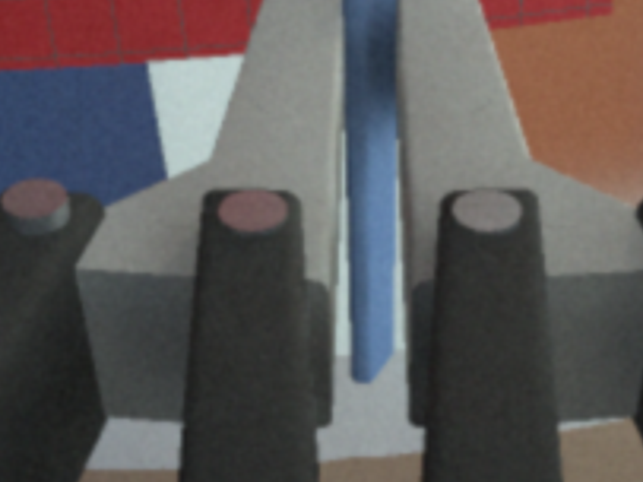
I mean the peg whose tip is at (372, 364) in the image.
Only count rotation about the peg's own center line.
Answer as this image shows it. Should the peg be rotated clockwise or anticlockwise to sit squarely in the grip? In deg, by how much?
Anticlockwise, 28 degrees
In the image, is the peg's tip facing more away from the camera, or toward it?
Away
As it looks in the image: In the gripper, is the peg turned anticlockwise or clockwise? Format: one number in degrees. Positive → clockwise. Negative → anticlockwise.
28
